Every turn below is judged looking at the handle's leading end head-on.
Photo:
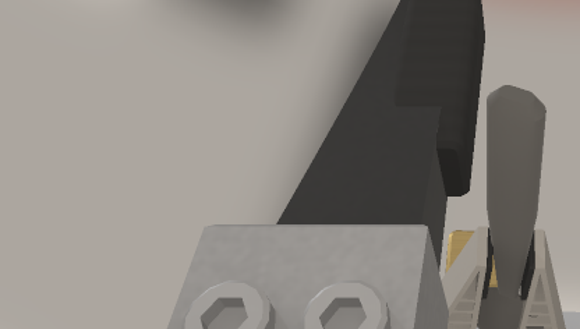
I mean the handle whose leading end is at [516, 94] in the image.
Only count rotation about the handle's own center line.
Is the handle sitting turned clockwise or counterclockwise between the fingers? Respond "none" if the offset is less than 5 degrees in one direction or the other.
clockwise
